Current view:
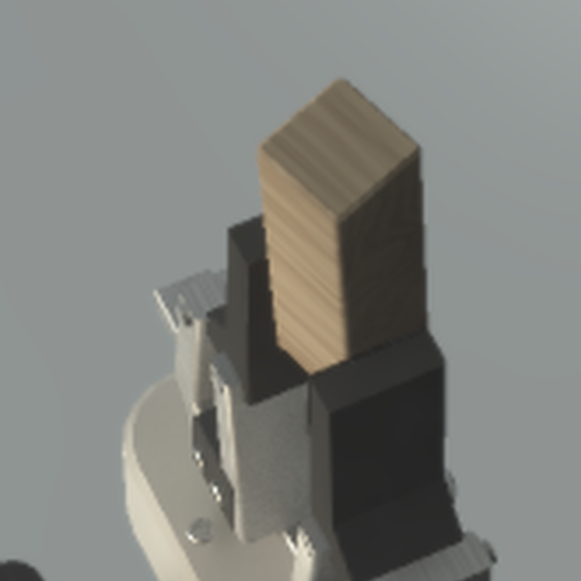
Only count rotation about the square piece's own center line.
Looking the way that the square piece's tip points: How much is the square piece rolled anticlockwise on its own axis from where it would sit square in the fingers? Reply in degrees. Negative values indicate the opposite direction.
-18
